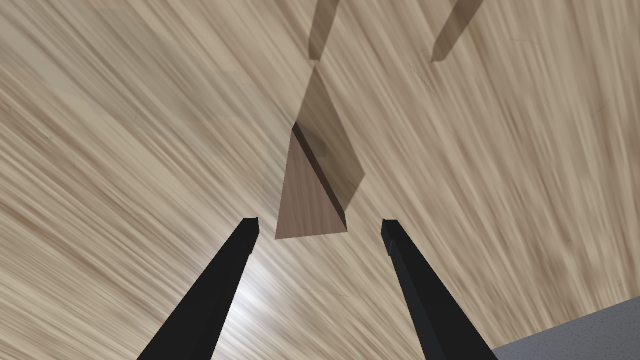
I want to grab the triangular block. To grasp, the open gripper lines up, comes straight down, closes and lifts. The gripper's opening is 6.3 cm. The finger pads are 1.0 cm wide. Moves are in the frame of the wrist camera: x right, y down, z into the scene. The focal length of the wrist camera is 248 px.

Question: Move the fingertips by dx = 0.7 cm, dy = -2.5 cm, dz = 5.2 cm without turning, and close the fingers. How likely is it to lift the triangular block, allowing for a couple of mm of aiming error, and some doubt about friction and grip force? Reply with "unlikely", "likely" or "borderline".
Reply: borderline

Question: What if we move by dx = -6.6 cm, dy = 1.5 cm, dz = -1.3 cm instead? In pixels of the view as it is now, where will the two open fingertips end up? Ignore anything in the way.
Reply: (108, 261) and (244, 263)

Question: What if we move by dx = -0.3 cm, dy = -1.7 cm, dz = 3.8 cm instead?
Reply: (269, 189) and (363, 190)

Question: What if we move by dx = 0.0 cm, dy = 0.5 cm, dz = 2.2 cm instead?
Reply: (267, 225) and (372, 226)

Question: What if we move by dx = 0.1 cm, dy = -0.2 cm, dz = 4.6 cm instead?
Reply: (276, 209) and (366, 210)

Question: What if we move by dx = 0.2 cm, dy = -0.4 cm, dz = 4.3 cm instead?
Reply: (277, 206) and (368, 207)

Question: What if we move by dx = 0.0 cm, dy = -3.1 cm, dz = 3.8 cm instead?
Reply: (272, 168) and (367, 169)

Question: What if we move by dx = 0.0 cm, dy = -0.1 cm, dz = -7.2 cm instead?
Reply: (178, 276) and (462, 279)
